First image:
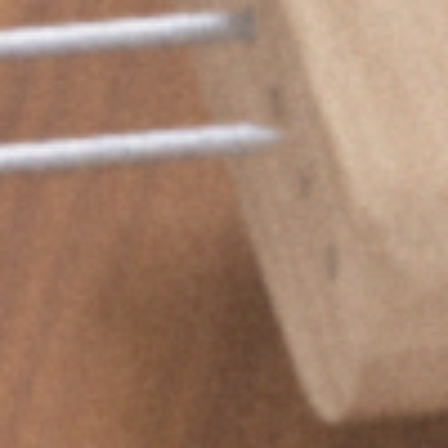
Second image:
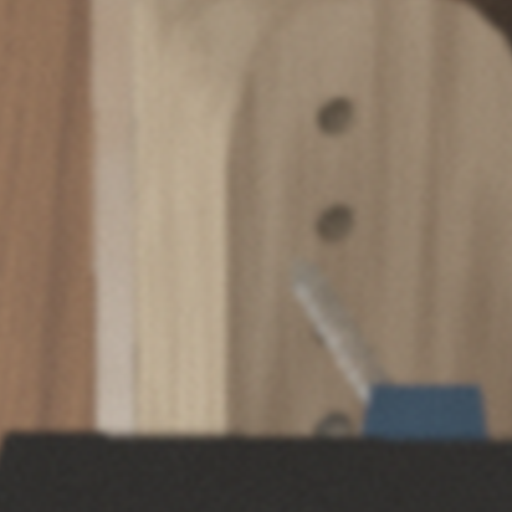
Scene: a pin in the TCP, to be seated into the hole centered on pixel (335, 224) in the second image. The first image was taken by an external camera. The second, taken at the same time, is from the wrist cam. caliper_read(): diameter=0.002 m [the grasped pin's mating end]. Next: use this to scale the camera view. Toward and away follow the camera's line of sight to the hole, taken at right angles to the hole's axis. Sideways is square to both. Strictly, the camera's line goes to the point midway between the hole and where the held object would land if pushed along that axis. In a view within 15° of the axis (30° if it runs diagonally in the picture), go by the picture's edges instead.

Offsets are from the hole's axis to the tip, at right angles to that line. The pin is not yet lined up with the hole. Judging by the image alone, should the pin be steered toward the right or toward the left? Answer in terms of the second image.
Toward the right
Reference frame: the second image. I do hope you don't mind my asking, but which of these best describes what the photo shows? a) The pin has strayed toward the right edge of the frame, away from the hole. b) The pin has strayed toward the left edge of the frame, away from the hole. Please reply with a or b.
b
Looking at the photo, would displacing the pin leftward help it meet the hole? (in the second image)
No
